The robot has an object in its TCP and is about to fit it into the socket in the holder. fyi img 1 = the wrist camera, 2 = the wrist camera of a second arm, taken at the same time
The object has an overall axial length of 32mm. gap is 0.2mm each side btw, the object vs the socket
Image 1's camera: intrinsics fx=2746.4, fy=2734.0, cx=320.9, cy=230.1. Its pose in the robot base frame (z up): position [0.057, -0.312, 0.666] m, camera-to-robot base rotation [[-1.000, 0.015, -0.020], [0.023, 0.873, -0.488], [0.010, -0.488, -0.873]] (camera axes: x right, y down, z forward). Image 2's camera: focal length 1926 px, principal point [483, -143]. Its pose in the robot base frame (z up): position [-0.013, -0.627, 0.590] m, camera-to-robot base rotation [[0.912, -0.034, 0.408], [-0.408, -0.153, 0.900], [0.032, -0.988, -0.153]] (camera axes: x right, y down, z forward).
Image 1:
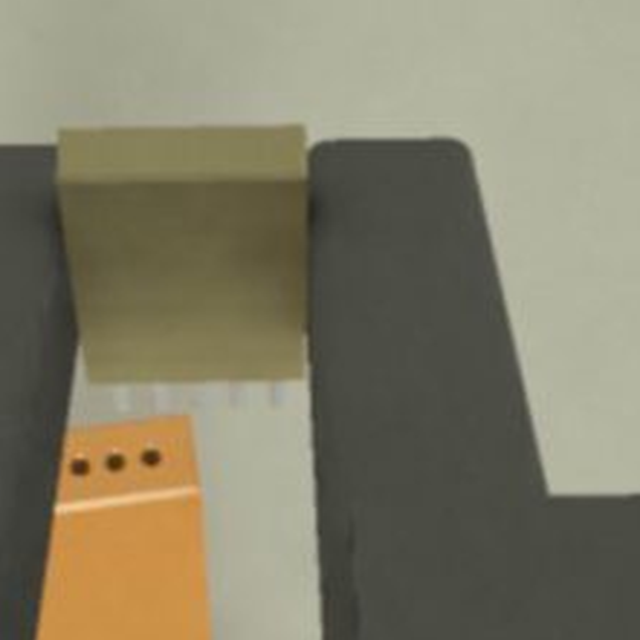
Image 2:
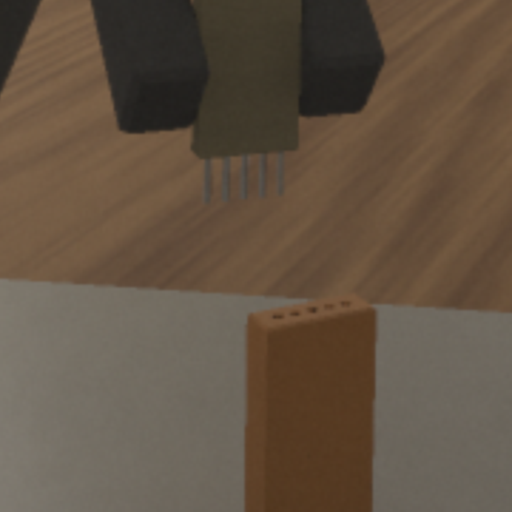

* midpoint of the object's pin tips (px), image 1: [199, 403]
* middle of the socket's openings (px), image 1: [79, 466]
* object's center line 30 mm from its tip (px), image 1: [183, 172]
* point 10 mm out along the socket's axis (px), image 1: [69, 405]
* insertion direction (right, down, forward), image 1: [-0.01, 0.49, 0.87]
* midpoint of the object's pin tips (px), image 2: [244, 198]
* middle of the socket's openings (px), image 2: [312, 309]
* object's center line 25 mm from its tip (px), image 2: [247, 15]
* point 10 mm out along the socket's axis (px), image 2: [313, 239]
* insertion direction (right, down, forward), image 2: [-0.03, 0.99, 0.15]
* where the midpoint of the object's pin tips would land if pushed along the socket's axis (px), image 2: [242, 310]
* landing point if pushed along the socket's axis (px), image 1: [206, 500]
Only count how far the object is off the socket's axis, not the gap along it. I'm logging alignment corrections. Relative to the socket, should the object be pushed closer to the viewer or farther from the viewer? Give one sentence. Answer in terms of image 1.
It should be pushed farther from the viewer.
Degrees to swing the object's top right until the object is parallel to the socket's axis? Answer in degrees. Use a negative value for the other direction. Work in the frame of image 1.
0
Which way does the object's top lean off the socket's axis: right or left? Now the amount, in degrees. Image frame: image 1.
0°
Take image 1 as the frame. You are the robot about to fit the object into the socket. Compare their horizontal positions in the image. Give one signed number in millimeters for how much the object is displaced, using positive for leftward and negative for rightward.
-8.5 mm
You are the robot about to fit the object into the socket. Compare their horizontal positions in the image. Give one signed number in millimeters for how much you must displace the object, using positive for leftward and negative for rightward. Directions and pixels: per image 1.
+8.5 mm
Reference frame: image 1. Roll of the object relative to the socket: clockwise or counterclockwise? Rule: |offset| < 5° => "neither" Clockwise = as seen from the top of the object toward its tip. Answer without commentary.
clockwise
